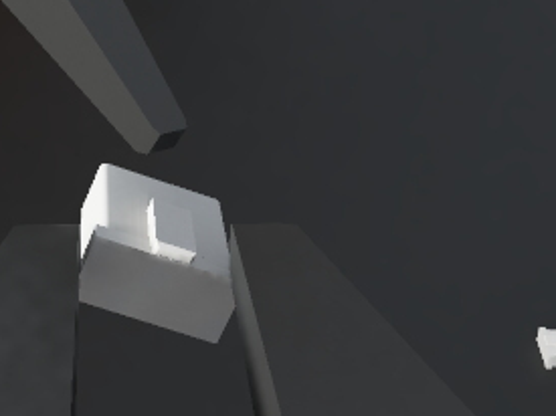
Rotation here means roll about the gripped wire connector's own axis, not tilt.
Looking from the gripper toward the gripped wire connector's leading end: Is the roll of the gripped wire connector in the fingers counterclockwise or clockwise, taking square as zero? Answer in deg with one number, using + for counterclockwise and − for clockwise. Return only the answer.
-21
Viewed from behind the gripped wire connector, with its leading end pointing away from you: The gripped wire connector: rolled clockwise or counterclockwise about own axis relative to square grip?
Clockwise
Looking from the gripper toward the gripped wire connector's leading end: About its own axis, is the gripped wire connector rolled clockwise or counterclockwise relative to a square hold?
Clockwise
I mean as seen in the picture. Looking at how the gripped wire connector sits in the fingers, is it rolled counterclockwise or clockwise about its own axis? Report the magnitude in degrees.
Clockwise, 21 degrees
